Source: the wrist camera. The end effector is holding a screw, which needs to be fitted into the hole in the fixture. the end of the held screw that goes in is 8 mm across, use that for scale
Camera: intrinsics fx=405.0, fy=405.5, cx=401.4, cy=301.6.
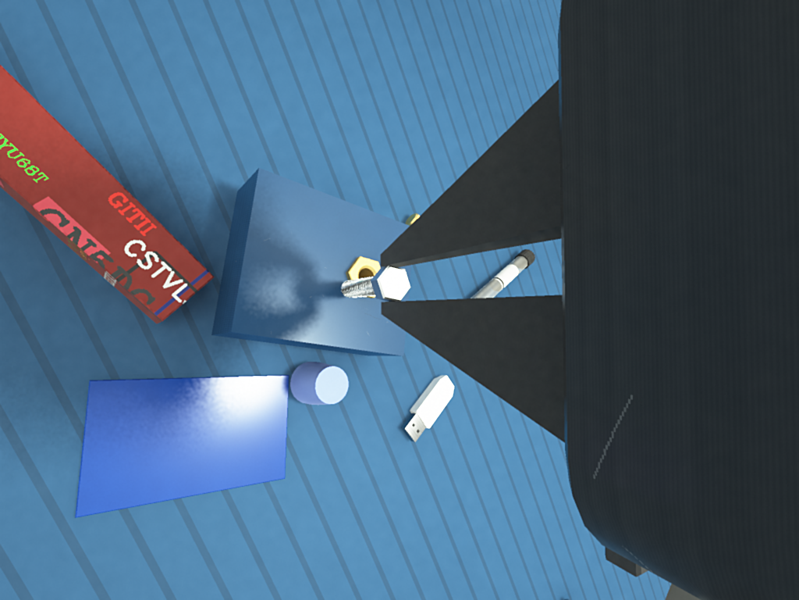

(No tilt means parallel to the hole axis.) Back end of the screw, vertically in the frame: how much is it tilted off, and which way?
3°, down
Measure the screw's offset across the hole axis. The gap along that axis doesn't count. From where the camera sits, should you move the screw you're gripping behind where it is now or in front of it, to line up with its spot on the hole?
Behind
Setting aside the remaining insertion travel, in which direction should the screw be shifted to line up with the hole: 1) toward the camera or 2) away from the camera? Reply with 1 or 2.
2
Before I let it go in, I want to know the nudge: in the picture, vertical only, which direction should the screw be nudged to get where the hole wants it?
Up
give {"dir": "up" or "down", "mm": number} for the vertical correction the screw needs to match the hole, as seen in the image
{"dir": "up", "mm": 3.2}
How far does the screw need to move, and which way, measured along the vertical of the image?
3.2 mm toward the top
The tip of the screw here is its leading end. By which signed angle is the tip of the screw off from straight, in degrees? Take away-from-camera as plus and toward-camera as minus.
+10°
